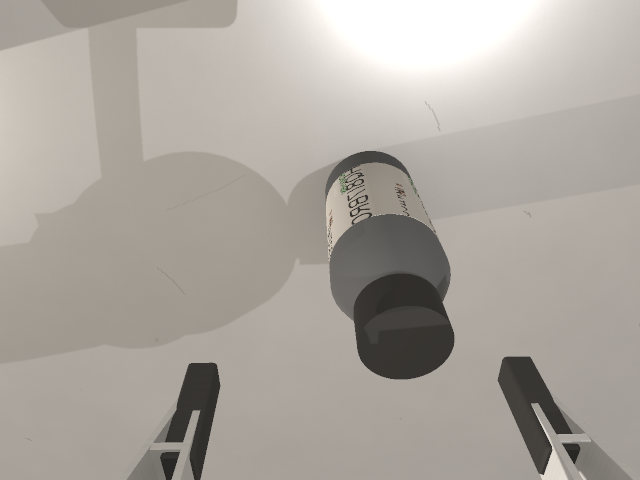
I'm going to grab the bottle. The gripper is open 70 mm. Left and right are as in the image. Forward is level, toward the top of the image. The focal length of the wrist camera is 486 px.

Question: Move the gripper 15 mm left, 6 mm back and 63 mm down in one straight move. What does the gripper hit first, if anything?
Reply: The bottle

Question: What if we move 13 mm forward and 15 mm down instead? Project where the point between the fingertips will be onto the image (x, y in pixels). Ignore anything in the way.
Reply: (356, 295)

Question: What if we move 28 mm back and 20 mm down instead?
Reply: (350, 389)

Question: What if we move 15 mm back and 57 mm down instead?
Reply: (344, 286)

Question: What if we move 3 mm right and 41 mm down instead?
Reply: (358, 277)
